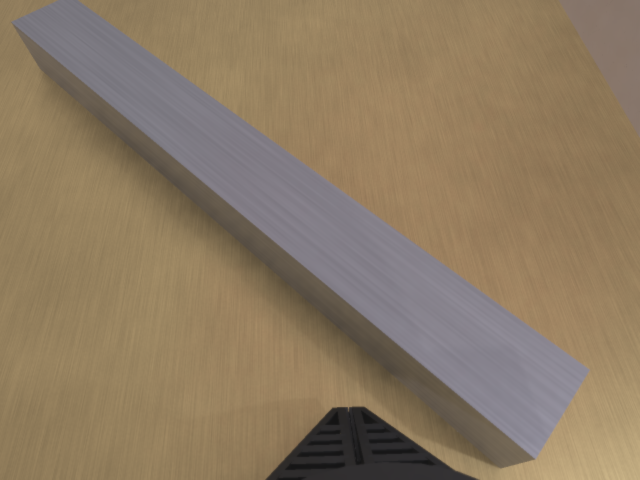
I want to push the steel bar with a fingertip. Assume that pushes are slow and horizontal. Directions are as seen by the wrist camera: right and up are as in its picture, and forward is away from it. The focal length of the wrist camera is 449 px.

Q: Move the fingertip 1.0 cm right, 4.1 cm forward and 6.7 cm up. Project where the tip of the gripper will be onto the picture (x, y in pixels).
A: (367, 200)

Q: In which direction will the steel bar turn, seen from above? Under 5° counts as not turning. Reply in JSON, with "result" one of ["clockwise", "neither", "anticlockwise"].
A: {"result": "anticlockwise"}
